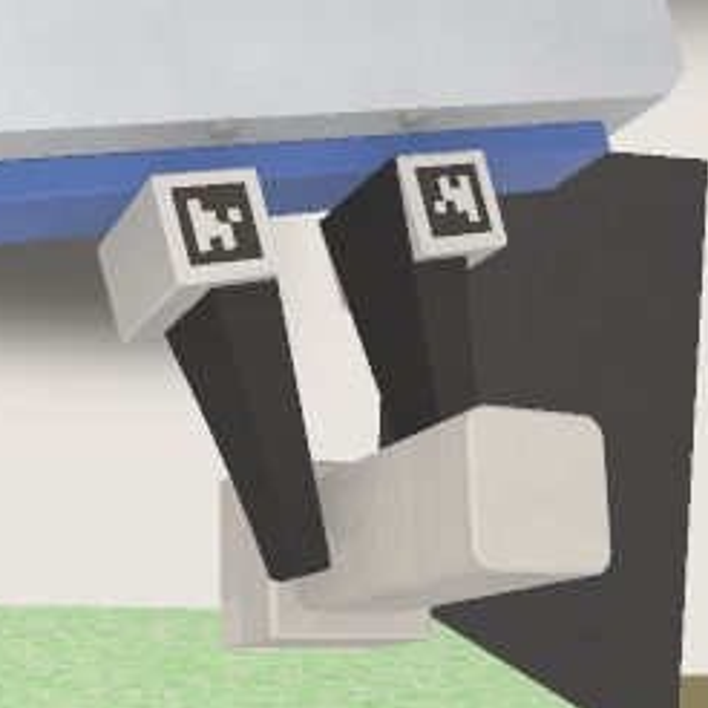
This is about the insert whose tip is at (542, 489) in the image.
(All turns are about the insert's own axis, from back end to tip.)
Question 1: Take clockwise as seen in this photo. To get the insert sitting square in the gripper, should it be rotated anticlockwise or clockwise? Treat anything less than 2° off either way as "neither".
Anticlockwise
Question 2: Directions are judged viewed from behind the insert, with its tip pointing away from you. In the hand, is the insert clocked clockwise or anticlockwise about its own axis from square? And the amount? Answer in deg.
Anticlockwise, 15°
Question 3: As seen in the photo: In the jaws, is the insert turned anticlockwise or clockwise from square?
Clockwise
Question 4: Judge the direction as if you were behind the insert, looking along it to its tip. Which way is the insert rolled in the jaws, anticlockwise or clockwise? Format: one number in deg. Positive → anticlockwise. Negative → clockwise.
+15
